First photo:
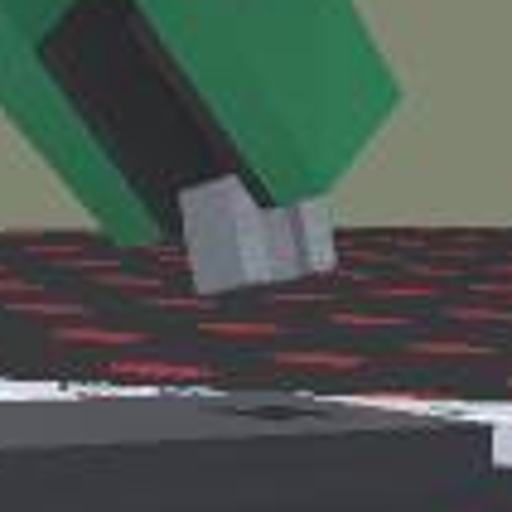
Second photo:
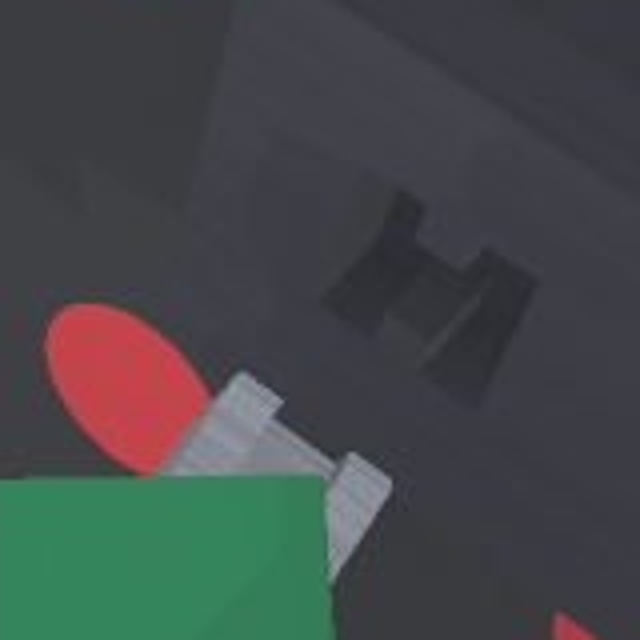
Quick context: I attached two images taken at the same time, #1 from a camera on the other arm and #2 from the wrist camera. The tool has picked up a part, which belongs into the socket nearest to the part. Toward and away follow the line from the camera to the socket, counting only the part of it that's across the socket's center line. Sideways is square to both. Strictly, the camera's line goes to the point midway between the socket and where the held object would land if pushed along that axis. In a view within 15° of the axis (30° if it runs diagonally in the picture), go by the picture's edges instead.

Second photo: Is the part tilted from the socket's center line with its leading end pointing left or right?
left
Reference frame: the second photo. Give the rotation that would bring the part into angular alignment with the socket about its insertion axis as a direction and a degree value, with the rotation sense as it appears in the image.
anticlockwise 16 deg
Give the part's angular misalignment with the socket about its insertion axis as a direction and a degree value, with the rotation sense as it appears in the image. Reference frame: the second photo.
clockwise 16 deg
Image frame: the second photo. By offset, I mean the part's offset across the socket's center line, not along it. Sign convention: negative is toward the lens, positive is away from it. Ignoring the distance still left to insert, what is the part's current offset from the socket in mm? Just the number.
1.9
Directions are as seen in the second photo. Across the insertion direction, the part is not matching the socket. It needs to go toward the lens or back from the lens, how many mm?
Toward the lens, 1.9 mm.
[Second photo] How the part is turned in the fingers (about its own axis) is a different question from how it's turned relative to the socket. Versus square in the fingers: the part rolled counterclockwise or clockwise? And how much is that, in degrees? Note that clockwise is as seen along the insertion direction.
clockwise, 16°
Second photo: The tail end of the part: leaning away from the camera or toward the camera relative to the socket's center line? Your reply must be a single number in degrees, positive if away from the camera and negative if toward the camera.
13
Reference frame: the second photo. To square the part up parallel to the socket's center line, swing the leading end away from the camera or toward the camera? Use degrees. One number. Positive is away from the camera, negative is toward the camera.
13
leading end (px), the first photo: (266, 281)
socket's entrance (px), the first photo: (276, 413)
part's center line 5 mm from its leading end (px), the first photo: (255, 223)
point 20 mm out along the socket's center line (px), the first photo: (290, 174)
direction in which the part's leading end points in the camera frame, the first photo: [0.19, 0.98, -0.02]
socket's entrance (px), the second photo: (422, 292)
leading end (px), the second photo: (289, 450)
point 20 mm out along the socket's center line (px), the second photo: (183, 546)
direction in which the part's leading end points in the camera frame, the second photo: [0.54, -0.82, 0.21]
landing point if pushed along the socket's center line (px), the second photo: (413, 319)
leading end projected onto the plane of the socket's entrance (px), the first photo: (259, 410)
